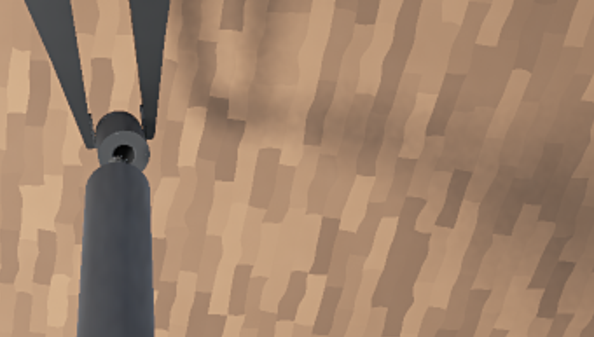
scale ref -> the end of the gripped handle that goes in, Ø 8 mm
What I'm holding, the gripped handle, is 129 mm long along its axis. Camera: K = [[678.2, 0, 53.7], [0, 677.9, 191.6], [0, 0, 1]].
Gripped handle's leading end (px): [118, 165]
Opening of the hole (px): [124, 155]
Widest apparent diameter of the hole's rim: 22 px
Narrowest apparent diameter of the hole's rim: 20 px
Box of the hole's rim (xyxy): [113, 145, 135, 165]
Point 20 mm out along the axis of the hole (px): [128, 174]
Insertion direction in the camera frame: [0.01, -0.38, 0.92]
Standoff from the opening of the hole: 18.7 mm
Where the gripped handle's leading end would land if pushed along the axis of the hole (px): [114, 148]
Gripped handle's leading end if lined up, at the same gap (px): [128, 172]
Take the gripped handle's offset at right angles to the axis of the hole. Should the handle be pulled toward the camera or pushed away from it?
pushed
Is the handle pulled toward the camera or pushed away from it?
pulled
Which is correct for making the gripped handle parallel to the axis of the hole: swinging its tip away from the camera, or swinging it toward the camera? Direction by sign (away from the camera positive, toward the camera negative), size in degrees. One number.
1
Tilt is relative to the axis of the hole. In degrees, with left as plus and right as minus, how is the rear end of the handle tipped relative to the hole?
+5°
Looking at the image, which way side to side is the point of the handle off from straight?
Right
